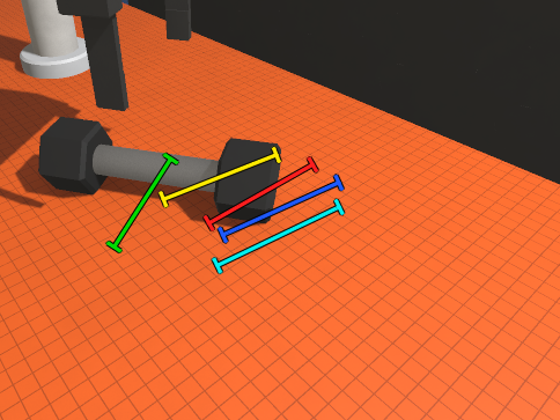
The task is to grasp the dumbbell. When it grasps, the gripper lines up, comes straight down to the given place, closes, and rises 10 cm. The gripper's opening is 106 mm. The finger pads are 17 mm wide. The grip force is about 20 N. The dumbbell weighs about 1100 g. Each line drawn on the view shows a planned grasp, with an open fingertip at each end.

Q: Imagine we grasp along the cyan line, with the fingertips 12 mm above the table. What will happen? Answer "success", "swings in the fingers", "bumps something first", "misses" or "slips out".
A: misses
